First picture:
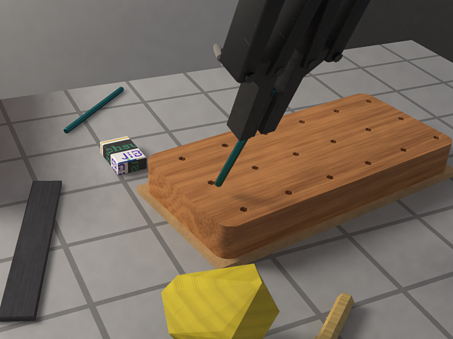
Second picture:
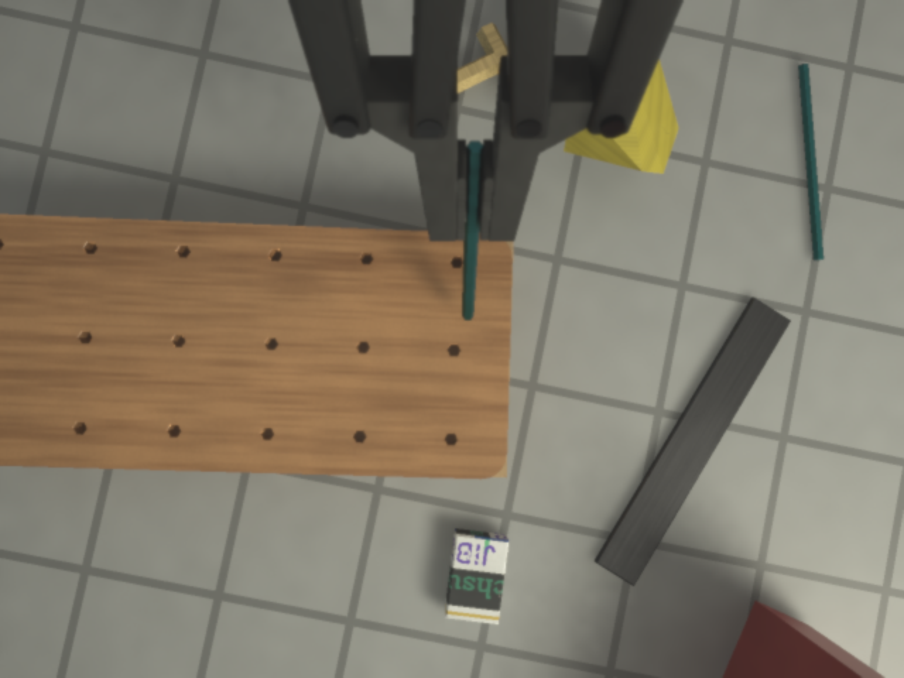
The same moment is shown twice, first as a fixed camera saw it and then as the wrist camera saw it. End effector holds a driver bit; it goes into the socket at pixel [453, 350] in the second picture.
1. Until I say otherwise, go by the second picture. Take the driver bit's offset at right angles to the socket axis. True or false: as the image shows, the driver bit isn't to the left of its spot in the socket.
True
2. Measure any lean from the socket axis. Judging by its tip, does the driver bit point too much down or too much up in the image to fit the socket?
down
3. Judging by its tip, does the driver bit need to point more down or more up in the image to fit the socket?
up
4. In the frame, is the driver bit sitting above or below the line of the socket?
Above
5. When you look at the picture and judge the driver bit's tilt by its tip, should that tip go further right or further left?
The tip should go further left.
